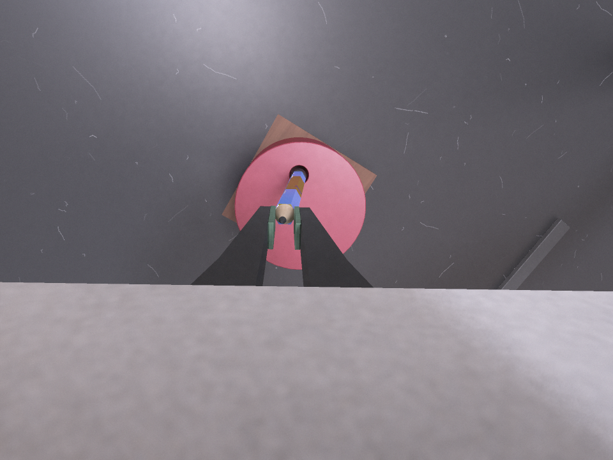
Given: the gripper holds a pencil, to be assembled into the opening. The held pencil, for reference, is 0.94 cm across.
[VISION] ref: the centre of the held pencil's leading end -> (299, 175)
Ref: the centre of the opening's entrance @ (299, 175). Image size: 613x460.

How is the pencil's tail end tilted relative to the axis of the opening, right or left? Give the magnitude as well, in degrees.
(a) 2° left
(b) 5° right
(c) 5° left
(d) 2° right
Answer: c

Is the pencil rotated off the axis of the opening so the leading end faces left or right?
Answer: right
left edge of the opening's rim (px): (289, 175)
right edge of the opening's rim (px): (308, 175)
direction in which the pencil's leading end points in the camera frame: [0.04, -0.28, 0.96]

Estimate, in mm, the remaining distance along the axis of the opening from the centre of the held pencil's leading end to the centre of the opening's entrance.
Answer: Hard to tell when looking along the axis: probably 0 to 10 mm. A look from the side would settle it.
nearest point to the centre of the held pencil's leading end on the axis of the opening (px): (299, 175)
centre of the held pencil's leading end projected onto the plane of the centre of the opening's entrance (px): (299, 175)
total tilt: 5°
